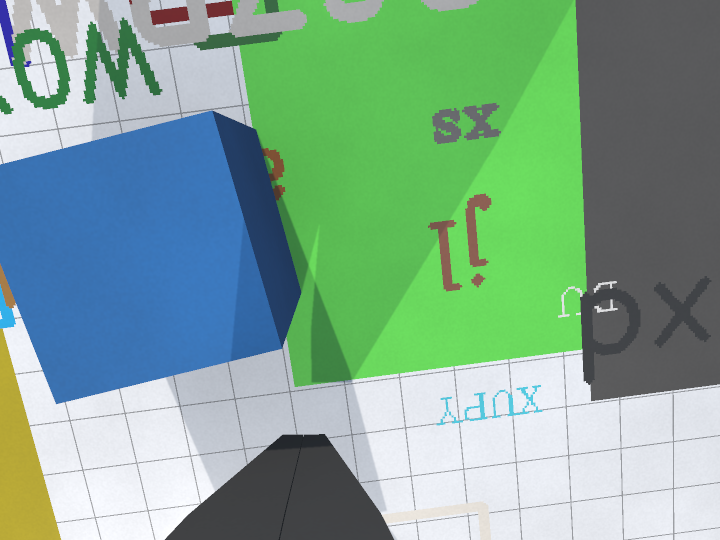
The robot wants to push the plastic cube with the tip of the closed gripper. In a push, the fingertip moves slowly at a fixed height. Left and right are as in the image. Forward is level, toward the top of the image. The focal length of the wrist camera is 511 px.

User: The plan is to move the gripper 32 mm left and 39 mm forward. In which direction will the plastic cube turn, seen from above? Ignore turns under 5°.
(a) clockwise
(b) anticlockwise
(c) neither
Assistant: a

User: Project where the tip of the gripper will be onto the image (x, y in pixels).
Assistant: (169, 312)

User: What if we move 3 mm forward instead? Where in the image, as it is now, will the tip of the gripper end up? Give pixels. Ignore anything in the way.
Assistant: (304, 449)
